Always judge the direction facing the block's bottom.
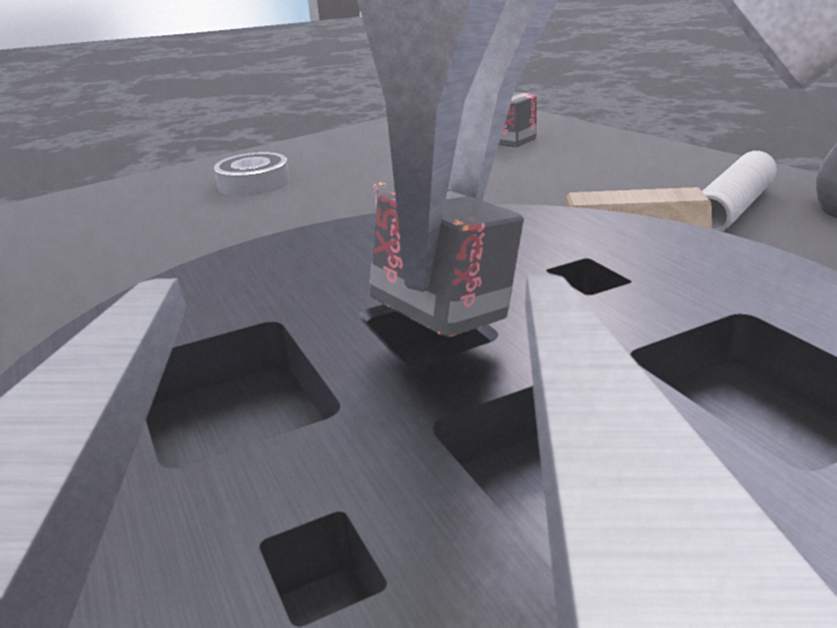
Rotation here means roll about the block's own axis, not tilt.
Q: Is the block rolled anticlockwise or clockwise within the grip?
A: Anticlockwise
